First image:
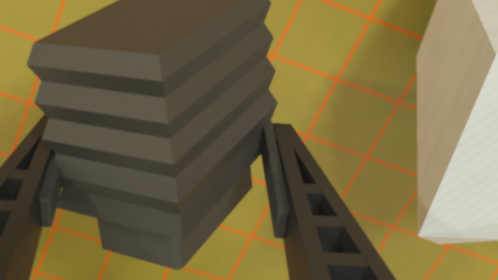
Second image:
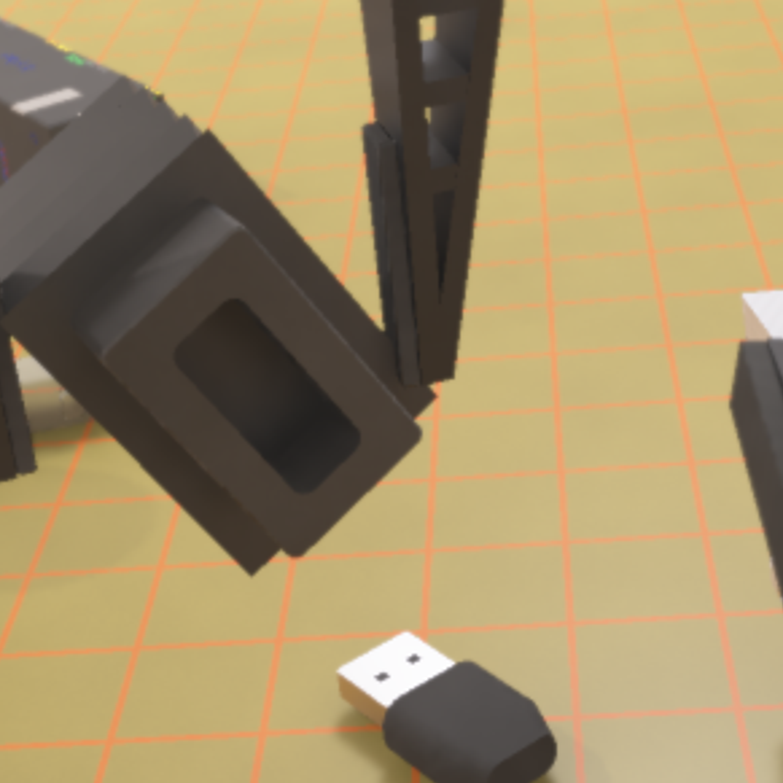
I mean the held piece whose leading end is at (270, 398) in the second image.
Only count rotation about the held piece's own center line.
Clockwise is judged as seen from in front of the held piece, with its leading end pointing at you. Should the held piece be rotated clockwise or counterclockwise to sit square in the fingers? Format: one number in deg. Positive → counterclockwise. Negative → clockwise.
-30
